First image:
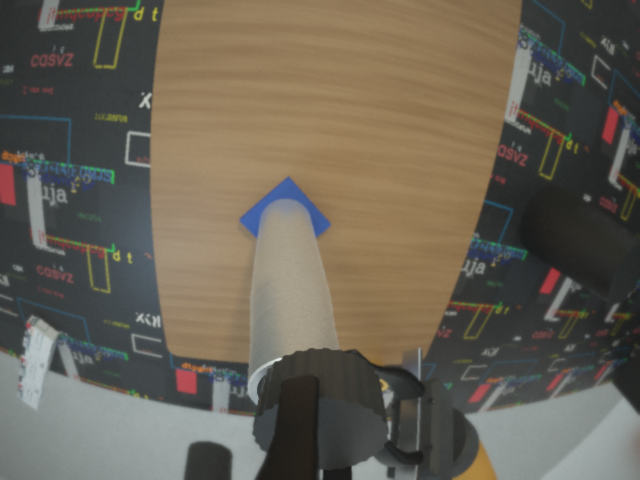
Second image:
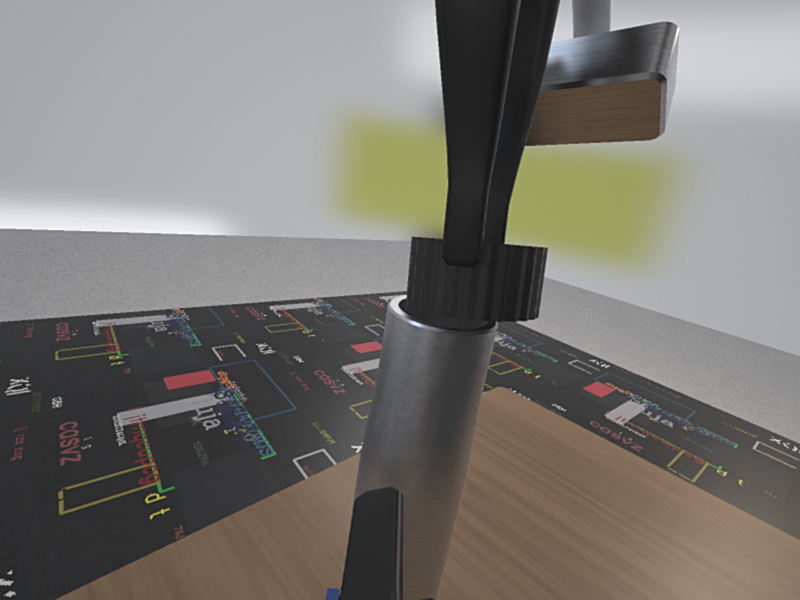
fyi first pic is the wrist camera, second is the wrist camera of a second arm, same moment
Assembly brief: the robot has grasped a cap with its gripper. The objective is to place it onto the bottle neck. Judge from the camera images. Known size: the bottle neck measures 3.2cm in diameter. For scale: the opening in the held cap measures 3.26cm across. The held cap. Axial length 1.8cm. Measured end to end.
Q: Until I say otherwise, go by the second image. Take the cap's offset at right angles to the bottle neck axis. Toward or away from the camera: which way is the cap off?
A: Toward the camera
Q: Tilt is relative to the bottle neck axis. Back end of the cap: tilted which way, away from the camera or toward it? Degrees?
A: Away from the camera, 7°
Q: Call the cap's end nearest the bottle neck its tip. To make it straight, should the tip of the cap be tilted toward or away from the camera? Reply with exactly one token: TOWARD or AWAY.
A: AWAY
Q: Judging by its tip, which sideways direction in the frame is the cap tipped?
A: Right
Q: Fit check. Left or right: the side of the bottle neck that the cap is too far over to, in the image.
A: Right
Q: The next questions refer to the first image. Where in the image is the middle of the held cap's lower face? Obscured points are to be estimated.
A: (321, 391)
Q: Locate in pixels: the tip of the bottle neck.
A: (298, 391)
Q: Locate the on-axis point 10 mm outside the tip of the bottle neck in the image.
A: (300, 416)
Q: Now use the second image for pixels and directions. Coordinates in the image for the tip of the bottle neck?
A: (442, 311)
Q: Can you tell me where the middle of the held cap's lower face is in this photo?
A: (470, 307)
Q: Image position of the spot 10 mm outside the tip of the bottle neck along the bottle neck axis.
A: (449, 277)
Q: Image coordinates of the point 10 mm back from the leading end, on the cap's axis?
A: (474, 272)
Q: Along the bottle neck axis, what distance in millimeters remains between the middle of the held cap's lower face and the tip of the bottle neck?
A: 3 mm
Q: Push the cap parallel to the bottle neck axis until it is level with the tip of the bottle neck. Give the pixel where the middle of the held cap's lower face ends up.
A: (468, 317)
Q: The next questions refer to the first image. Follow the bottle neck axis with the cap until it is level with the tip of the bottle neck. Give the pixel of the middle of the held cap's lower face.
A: (320, 384)
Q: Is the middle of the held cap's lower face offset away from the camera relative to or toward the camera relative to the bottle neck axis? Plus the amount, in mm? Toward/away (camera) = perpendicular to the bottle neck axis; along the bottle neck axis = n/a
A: toward, 2 mm
